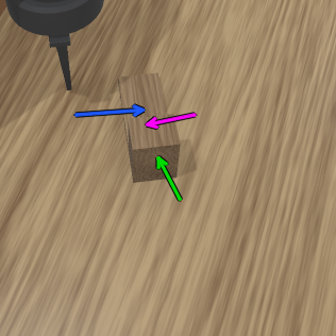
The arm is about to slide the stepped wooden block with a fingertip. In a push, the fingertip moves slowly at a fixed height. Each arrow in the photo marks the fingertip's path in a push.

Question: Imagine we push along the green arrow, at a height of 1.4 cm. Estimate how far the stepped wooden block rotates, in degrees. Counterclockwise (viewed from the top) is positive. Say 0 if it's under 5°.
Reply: 0
